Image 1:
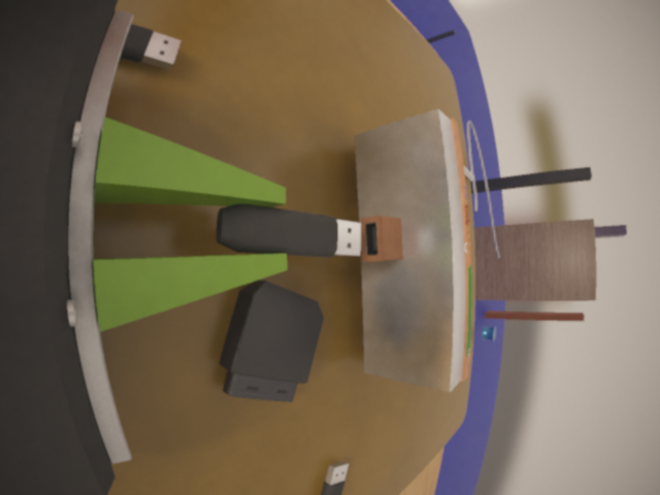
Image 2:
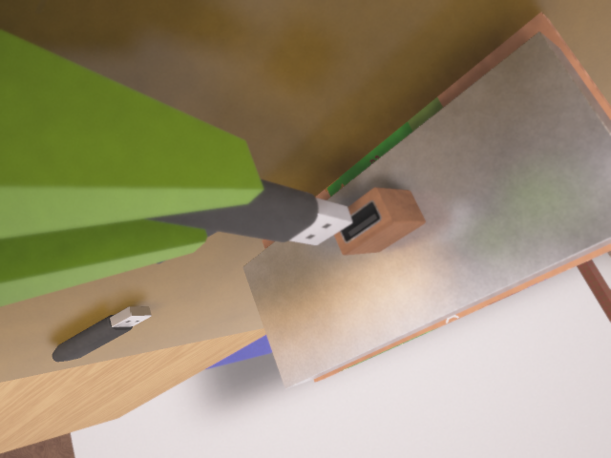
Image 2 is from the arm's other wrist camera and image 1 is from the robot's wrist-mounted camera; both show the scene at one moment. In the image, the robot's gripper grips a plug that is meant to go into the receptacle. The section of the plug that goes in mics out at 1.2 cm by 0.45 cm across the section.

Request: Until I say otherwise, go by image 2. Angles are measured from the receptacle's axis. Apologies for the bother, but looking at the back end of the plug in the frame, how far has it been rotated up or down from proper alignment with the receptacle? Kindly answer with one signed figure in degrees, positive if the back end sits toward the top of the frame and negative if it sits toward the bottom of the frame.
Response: +9.0°
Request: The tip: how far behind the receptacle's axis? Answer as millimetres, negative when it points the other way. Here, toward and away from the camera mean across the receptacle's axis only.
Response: -0.1
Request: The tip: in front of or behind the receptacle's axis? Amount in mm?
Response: 0.1 mm in front
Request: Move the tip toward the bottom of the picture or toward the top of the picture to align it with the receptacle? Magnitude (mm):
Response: 0.9 mm up
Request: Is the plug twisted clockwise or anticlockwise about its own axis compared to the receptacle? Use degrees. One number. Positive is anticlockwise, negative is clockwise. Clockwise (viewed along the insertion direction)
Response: -0.9
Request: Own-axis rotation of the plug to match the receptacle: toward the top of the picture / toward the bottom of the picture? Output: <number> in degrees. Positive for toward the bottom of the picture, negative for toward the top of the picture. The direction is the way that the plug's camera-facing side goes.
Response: -0.9
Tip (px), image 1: (356, 239)
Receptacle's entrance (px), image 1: (371, 238)
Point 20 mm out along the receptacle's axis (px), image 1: (338, 238)
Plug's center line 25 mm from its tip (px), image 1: (299, 233)
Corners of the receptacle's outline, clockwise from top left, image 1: (365, 223), (376, 222), (377, 254), (367, 254)
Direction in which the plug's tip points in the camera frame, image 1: [0.78, 0.06, 0.62]
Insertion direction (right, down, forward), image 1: [0.69, -0.01, 0.72]
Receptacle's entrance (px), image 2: (359, 222)
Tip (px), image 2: (331, 226)
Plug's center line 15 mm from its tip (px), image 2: (287, 216)
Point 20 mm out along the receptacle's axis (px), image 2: (304, 222)
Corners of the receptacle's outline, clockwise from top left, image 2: (338, 225), (372, 200), (381, 218), (346, 242)
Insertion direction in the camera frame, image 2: [0.69, -0.01, 0.72]
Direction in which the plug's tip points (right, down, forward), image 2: [0.68, 0.14, 0.72]
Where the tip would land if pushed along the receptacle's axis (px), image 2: (359, 225)
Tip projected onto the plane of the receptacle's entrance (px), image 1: (373, 239)
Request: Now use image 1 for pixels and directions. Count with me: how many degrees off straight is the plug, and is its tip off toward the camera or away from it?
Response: 8.1 degrees, toward the camera.
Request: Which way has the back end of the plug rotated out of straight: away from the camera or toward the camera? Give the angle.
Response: Away from the camera, 8.1°
